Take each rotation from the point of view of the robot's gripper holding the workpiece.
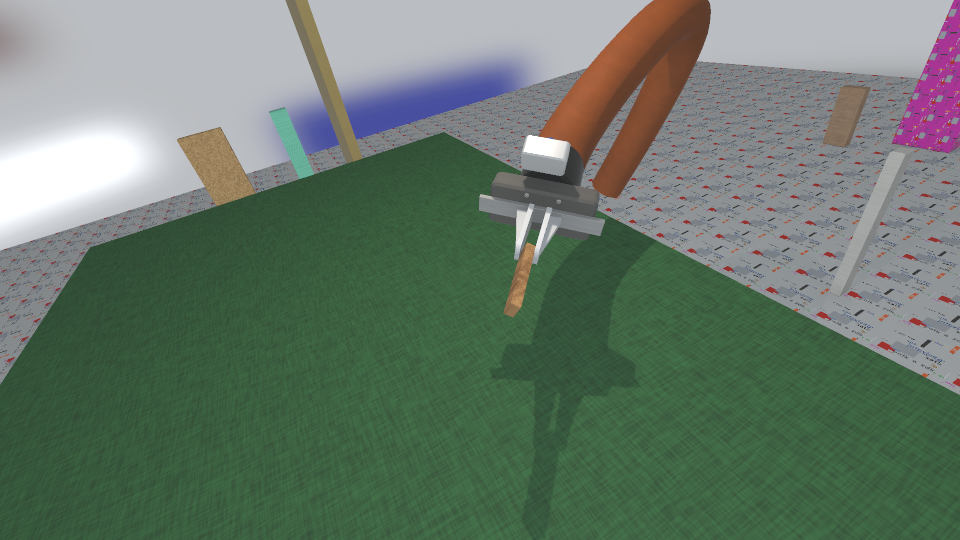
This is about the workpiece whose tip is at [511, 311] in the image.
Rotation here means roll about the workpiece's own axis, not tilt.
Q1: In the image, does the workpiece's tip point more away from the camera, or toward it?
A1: toward

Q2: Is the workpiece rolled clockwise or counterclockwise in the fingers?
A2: counterclockwise

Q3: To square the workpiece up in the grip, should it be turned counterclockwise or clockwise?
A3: clockwise
